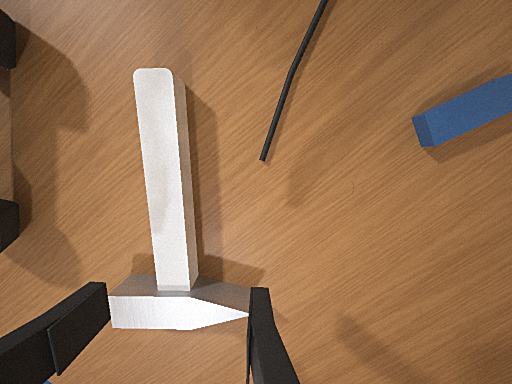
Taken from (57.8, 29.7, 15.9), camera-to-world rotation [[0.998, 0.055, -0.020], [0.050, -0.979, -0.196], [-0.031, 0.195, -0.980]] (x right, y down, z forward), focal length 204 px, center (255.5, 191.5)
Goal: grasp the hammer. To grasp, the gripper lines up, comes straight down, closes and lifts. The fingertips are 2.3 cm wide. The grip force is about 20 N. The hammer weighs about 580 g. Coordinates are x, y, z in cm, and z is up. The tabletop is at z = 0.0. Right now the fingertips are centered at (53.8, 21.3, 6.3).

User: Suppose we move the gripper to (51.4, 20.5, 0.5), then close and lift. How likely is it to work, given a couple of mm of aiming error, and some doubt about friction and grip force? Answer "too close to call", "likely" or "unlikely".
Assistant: likely
